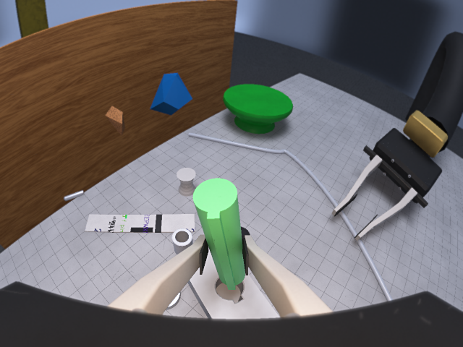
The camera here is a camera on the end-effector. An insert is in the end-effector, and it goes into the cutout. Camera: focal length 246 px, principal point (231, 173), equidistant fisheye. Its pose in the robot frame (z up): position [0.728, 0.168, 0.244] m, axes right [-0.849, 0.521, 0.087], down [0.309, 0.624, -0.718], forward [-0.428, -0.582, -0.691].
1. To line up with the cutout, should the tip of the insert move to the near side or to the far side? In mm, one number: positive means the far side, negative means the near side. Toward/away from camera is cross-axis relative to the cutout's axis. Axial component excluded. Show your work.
Tip at (232, 273), cutout at (229, 286)
Gap along the axis ≈ 14.3 mm
Pushed straight in, it lands at (230, 279)
Its miss has a component of 6.9 px to the far side
Scale that way ≈ 0.99 px/mm
Offset = 6.9 / 0.99 = 7.0 mm
So: -7.0
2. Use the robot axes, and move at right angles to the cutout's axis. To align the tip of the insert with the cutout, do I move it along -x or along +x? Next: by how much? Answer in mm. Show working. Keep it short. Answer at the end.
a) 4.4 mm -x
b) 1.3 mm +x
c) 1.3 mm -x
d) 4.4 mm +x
Move right ≈ 0.6 mm, along [-0.72, 0.69, 0.00]
Move to the far side ≈ -7.0 mm, along [-0.69, -0.72, 0.00]
x: 0.6 × -0.72 + -7.0 × -0.69 = 4.4 mm
So: d
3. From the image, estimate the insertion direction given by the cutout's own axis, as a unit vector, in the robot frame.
[0.00, 0.00, -1.00]
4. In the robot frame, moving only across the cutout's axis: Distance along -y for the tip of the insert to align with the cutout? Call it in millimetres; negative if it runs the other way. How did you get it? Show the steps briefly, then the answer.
Move right ≈ 0.6 mm, along [-0.72, 0.69, 0.00]
Move to the far side ≈ -7.0 mm, along [-0.69, -0.72, 0.00]
y: 0.6 × 0.69 + -7.0 × -0.72 = 5.5 mm
So: -5.5
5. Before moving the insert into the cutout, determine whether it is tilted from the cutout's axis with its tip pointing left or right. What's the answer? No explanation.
Right
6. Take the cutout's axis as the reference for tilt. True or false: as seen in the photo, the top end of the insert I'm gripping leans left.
True
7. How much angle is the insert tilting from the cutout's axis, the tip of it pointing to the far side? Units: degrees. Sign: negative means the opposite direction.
3
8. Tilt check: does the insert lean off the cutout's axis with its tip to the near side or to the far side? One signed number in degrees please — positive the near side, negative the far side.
-3
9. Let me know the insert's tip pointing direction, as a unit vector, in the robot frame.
[-0.15, 0.08, -0.99]
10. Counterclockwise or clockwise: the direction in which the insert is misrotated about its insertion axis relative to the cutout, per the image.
clockwise
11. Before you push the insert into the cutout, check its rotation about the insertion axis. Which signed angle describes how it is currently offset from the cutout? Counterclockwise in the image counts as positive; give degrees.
-32°
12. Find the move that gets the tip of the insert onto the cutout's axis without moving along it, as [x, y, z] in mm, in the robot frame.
[4.4, 5.5, 0.0]
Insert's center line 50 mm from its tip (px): (226, 247)
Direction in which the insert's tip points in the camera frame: [0.08, 0.71, 0.70]
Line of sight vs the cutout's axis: 20 degrees
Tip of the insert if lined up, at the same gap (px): (231, 280)
